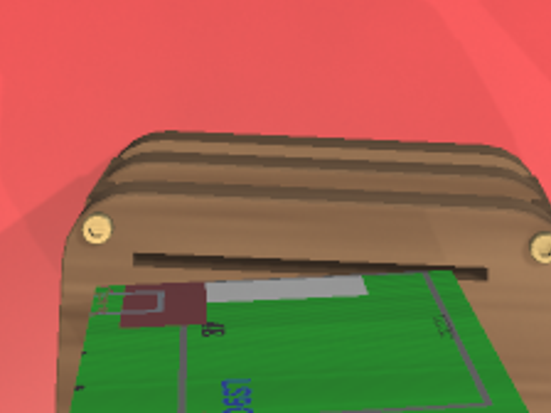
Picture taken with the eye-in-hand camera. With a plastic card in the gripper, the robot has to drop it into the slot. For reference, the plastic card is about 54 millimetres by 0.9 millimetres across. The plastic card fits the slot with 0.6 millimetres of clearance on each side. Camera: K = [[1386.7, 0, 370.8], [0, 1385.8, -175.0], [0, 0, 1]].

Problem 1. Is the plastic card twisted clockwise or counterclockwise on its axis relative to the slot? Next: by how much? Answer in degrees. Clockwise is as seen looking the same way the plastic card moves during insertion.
counterclockwise, 3 degrees
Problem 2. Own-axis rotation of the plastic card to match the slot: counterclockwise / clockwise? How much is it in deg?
clockwise, 3 degrees
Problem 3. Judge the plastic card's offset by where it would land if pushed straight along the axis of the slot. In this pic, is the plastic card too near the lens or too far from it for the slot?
Too far
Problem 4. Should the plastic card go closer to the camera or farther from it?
Closer
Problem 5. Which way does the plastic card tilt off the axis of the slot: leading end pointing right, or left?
left
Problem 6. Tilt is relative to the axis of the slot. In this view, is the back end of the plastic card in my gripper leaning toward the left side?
No
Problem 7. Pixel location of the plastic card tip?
(276, 280)
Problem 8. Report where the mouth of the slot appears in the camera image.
(311, 266)
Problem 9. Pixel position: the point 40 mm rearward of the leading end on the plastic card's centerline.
(294, 390)
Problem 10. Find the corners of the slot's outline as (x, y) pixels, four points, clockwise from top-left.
(134, 252), (487, 267), (486, 281), (134, 266)
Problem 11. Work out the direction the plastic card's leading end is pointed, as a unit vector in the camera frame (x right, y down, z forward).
[-0.12, -0.01, 0.99]
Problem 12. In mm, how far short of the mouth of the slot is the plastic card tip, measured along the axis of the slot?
4.8 mm
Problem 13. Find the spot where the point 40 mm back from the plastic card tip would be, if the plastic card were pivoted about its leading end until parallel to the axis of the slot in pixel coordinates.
(260, 390)
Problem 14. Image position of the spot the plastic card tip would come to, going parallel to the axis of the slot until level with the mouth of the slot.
(277, 270)
